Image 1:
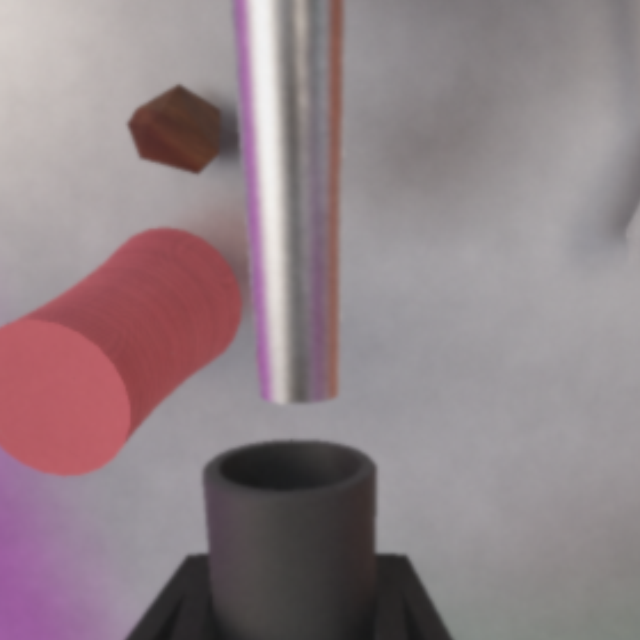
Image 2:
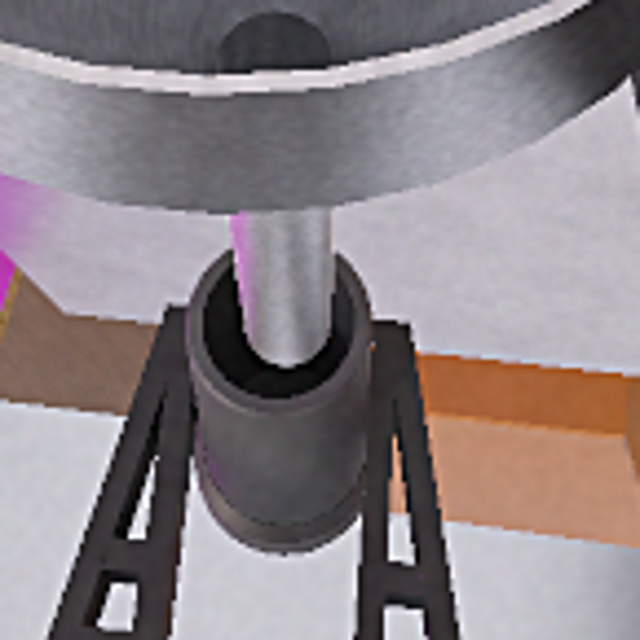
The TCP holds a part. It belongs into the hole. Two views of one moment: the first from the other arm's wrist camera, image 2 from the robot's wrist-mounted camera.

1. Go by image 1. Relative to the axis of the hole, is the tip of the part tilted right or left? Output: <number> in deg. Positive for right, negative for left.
0.0
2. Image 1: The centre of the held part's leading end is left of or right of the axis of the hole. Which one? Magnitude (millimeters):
right, 1.2 mm
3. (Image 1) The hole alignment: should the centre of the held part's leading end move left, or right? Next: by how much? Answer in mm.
left, 1.2 mm
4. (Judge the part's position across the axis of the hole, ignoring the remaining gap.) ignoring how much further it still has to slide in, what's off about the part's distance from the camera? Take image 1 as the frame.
it's too close
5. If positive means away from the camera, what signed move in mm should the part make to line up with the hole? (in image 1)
+3.7 mm
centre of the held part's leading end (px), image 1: (299, 393)
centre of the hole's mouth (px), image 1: (289, 464)
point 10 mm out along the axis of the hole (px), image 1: (286, 371)
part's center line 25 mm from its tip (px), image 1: (290, 102)
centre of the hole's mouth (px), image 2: (278, 320)
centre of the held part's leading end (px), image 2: (287, 322)
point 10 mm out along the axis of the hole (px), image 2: (276, 277)
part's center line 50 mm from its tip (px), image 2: (272, 30)
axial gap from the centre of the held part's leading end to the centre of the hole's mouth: 8.7 mm
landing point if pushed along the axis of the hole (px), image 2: (289, 358)
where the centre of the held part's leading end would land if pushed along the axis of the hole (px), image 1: (302, 476)
